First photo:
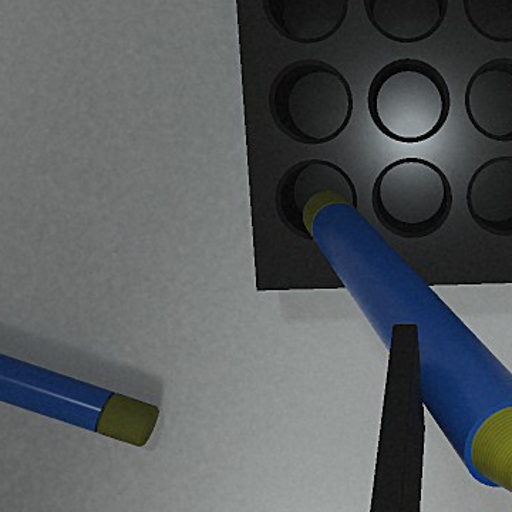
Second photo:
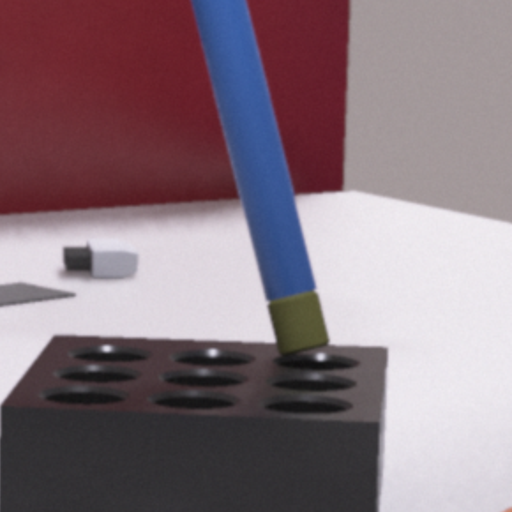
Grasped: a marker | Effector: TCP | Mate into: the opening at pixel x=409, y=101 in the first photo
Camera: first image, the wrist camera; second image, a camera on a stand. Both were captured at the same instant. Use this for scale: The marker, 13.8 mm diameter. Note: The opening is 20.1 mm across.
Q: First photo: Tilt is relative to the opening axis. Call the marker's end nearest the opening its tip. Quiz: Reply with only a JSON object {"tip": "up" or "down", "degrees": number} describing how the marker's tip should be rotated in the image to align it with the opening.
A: {"tip": "down", "degrees": 9}
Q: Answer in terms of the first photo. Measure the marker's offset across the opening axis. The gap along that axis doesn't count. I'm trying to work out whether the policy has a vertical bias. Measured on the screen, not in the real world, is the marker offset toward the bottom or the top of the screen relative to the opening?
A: Bottom
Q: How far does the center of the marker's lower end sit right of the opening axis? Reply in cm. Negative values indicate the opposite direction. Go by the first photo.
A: -2.3
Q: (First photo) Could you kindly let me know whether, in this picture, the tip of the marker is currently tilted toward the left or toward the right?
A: The tip is tilted toward the left.
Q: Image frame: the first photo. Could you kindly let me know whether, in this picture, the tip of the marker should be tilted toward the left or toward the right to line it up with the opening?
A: The tip should be tilted toward the right.
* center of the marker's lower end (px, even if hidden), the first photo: (327, 214)
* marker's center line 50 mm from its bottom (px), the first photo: (369, 268)
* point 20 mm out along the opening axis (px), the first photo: (408, 97)
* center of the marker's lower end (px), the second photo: (305, 351)
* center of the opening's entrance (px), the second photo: (203, 378)
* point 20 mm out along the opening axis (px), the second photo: (205, 300)
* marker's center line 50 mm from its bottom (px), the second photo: (259, 166)
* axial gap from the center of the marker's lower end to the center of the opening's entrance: 0.2 cm
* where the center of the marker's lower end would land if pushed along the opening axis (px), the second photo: (305, 358)
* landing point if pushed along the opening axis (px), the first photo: (327, 213)
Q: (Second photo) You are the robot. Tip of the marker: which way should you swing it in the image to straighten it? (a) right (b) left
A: b
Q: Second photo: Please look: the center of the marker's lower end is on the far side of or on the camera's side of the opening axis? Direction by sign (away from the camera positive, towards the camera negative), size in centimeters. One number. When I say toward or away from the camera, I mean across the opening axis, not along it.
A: 2.9
